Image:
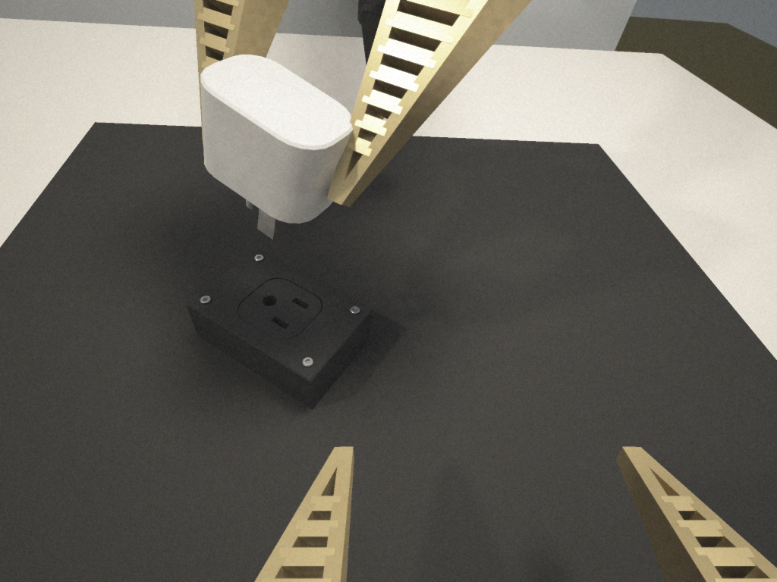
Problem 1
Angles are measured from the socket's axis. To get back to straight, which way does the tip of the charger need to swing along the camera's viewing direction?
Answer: Toward the camera

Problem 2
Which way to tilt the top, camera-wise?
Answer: Away from the camera.

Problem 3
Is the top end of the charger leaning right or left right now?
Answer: Right
